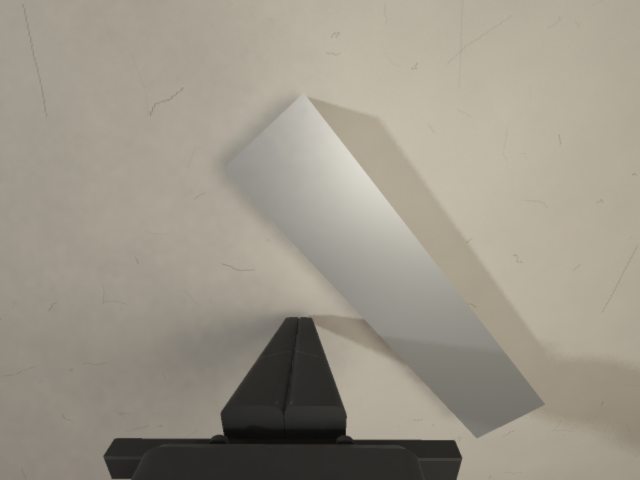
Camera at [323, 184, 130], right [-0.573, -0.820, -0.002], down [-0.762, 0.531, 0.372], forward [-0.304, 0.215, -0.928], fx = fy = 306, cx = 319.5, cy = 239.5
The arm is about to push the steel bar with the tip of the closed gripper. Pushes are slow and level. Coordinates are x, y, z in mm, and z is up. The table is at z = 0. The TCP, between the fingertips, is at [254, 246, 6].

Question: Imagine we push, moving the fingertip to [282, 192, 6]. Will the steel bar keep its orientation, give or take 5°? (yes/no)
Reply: no

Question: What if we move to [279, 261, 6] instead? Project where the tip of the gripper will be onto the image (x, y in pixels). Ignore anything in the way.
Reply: [242, 299]
